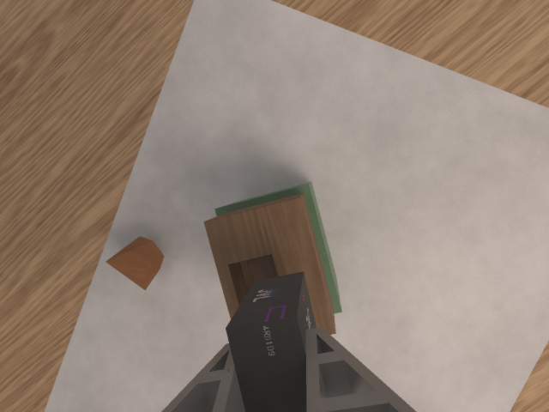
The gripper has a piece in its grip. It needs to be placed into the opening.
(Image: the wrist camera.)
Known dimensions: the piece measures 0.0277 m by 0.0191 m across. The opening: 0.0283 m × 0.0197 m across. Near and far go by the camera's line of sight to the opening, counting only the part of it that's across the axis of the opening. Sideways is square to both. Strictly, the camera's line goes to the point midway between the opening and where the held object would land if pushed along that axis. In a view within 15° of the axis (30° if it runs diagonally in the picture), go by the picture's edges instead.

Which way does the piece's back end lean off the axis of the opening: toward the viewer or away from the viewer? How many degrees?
Toward, 1°
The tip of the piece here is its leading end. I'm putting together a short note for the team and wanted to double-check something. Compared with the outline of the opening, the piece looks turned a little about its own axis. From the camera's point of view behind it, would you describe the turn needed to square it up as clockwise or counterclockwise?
Counterclockwise
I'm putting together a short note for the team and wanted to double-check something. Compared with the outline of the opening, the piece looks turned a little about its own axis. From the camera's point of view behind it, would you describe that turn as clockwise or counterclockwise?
Clockwise
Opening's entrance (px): (258, 290)
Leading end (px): (287, 311)
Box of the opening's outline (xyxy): [227, 253, 288, 327]
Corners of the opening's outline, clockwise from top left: (227, 264), (271, 253), (288, 317), (245, 327)
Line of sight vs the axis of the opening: 20°
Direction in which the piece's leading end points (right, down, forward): [0.11, -0.07, 0.99]
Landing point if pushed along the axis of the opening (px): (290, 297)
